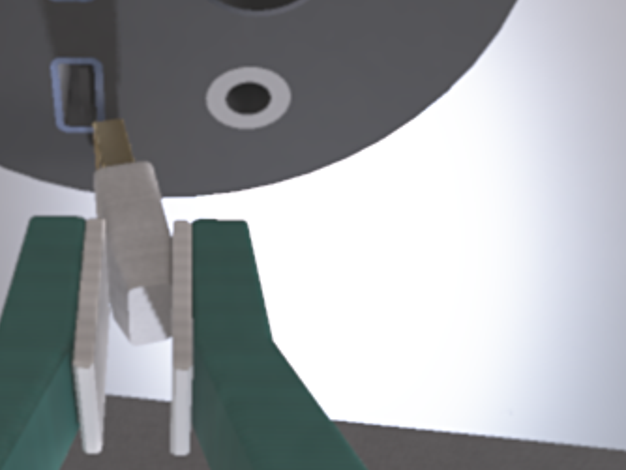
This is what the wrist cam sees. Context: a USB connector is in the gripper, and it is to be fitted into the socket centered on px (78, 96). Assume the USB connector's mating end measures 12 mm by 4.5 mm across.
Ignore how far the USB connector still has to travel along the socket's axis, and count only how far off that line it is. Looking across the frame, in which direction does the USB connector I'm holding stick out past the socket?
To the right.
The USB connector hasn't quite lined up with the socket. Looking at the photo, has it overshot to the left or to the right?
It has overshot to the right.
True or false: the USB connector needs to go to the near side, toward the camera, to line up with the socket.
True
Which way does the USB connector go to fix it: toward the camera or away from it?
Toward the camera, 8.0 mm.
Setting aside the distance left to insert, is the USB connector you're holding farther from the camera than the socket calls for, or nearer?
Farther
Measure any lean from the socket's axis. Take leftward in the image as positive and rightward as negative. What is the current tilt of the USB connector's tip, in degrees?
13°
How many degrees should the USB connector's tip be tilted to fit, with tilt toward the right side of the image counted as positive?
13°
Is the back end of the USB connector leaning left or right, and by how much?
Right, 13°
